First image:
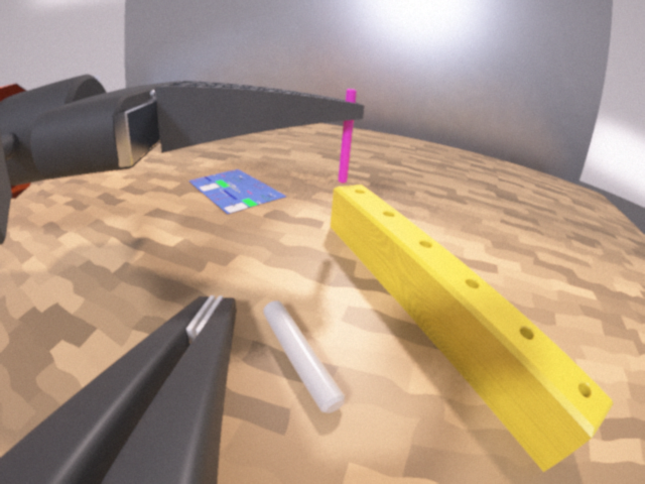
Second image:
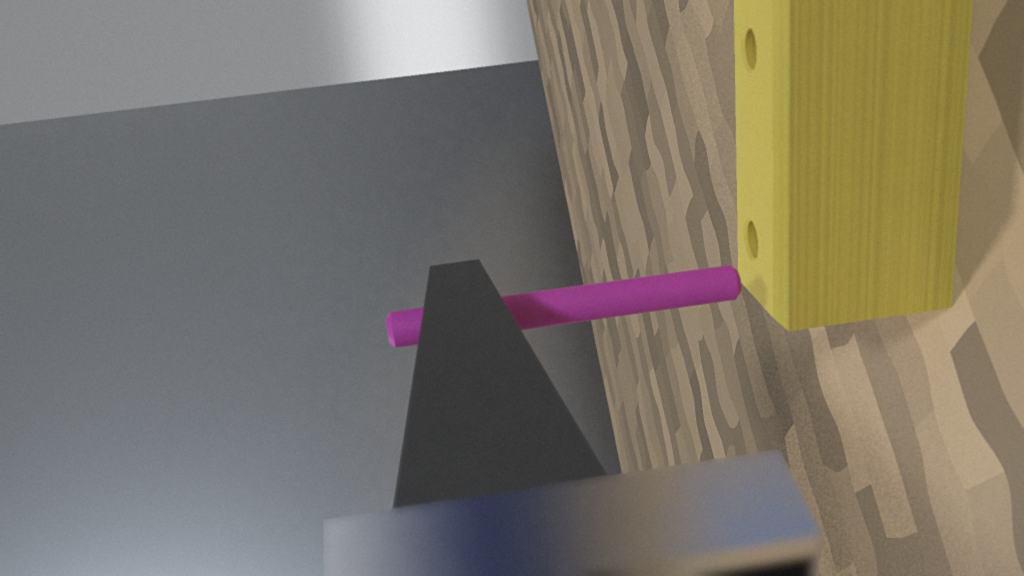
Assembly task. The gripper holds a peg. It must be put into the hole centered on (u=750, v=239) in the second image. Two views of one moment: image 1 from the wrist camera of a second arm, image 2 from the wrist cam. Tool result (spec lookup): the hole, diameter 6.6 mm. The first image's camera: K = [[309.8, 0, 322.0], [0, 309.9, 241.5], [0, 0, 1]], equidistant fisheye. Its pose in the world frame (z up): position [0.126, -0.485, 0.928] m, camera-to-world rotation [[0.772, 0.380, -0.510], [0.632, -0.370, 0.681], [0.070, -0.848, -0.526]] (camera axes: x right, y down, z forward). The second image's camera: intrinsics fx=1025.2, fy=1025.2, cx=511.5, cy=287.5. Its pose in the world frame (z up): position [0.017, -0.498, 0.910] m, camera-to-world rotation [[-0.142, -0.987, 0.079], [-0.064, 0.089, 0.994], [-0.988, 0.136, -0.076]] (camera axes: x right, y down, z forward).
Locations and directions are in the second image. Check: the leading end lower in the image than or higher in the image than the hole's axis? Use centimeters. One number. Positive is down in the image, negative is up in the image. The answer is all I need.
0.67
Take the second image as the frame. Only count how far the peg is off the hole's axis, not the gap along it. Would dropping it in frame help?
No
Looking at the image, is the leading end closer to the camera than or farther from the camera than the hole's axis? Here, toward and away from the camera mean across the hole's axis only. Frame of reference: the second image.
closer
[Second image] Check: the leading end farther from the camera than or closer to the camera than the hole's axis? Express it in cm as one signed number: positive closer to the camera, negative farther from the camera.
1.04
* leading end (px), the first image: [342, 182]
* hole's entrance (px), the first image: [359, 191]
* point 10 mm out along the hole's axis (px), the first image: [361, 176]
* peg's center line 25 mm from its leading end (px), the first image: [346, 142]
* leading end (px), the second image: [737, 281]
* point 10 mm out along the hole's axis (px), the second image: [694, 247]
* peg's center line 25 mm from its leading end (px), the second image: [585, 302]
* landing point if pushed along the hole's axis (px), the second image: [776, 276]
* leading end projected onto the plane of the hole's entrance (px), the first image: [341, 191]
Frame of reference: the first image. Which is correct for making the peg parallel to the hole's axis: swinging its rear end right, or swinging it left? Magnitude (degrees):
0 degrees
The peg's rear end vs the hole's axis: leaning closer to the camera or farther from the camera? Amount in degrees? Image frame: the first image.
0 degrees
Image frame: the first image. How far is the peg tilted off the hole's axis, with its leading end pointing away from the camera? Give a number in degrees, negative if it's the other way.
0
